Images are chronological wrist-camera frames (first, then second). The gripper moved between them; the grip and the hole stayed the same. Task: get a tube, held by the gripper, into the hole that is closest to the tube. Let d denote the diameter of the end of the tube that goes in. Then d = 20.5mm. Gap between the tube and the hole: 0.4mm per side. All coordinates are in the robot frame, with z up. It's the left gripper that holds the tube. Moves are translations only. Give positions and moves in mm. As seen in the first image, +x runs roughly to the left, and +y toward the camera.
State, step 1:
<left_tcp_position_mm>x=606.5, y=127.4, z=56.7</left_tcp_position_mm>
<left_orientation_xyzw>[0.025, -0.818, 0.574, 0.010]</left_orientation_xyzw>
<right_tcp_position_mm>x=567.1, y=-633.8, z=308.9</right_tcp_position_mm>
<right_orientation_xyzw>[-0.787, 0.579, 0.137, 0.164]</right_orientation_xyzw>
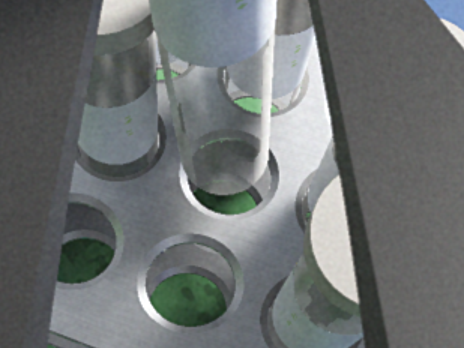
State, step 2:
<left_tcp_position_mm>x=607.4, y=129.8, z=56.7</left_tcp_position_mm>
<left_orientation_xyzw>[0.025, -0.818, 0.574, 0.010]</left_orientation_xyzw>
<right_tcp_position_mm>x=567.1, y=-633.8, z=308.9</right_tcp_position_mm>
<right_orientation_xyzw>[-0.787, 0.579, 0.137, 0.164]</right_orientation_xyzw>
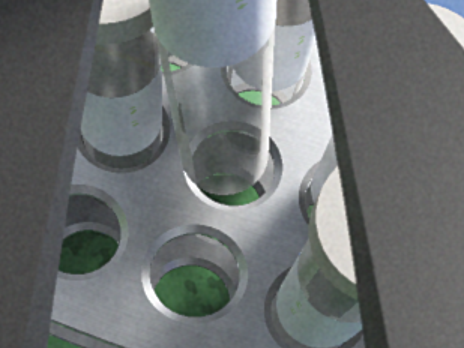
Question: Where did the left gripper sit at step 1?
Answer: x=606.5, y=127.4, z=56.7
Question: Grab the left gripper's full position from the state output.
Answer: x=607.4, y=129.8, z=56.7
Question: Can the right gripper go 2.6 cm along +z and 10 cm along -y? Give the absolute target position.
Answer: x=567.1, y=-733.8, z=334.9
